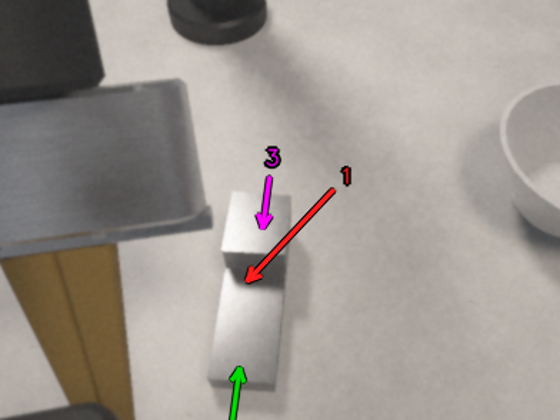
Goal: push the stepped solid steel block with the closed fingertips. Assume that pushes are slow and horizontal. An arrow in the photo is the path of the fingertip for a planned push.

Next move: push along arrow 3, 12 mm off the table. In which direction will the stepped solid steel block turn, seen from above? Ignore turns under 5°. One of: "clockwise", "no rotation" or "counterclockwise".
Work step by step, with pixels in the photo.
The push goes from [269, 177] to [262, 227].
In the photo, it goes mostly down.
The center of mass is at [255, 274].
The push's line passes through the center of mass.
Pushing down, through the center of mass, slides it with almost no turn.
Answer: no rotation
